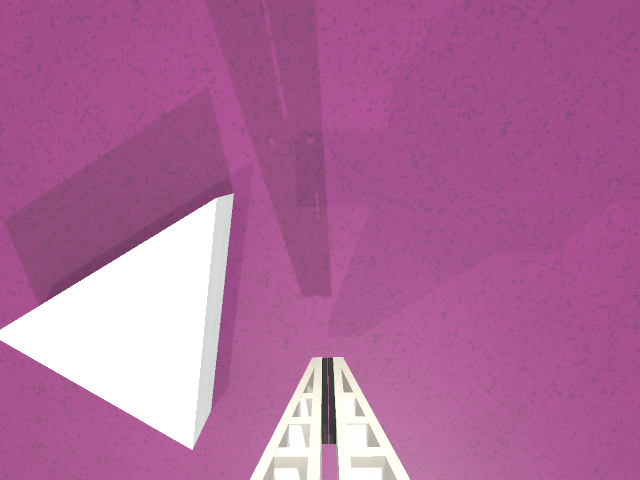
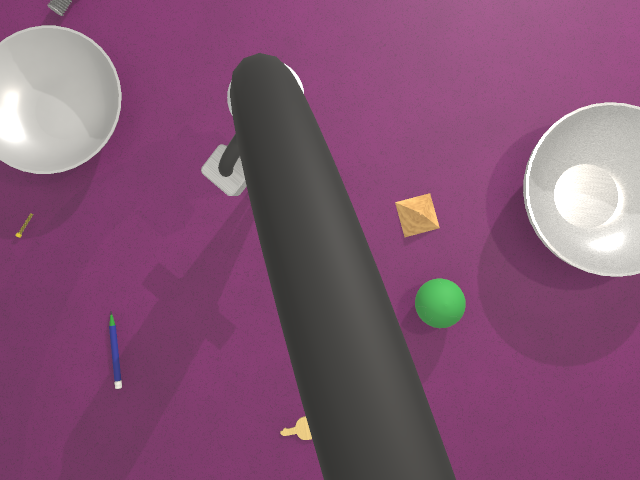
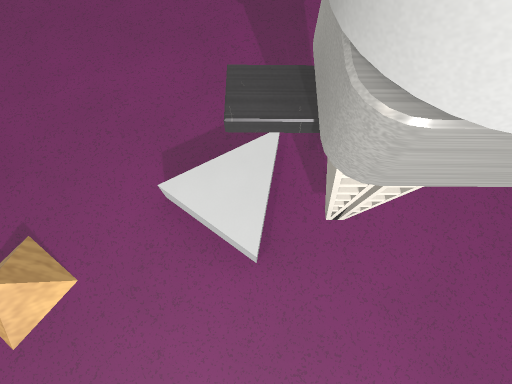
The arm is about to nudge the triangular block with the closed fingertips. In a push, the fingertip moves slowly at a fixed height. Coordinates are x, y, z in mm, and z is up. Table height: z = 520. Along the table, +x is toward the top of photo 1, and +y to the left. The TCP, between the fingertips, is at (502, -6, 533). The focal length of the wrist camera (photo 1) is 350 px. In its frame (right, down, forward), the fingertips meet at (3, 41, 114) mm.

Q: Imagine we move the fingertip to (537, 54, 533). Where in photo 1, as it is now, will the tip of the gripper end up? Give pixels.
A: (134, 260)

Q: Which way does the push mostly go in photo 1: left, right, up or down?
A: left

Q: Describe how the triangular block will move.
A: It slides, and turns counterclockwise by about 40° (seen from above).
